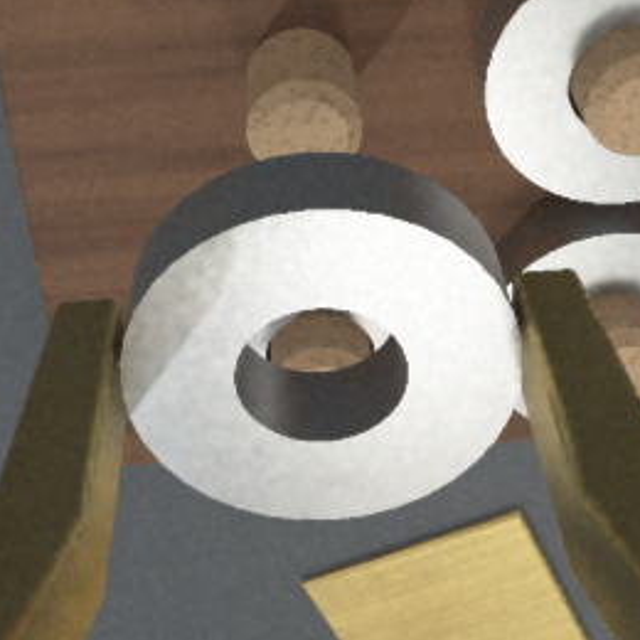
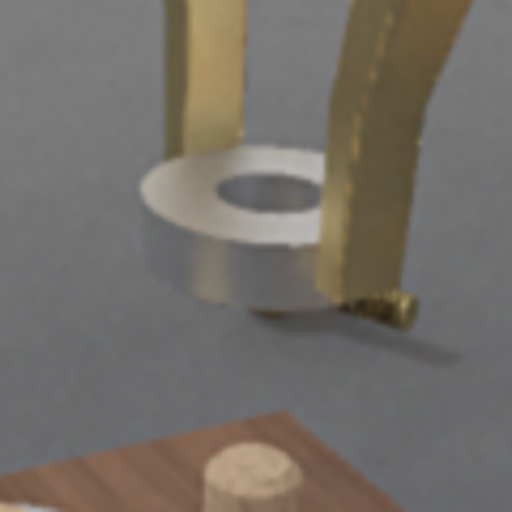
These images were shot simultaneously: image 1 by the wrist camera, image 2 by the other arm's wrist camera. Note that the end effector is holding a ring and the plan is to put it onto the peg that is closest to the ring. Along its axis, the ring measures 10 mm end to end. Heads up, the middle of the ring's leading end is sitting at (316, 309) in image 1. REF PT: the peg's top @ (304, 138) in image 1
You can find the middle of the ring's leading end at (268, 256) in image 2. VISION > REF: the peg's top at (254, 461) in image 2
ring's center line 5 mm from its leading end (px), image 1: (319, 343)
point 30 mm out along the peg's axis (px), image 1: (315, 293)
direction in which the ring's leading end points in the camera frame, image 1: [-0.01, -0.48, 0.88]
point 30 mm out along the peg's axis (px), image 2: (265, 276)
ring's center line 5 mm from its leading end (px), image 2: (270, 223)
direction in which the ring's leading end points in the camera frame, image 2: [-0.04, 0.90, 0.43]
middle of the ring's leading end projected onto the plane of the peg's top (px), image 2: (255, 461)
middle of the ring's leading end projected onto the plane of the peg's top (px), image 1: (304, 135)
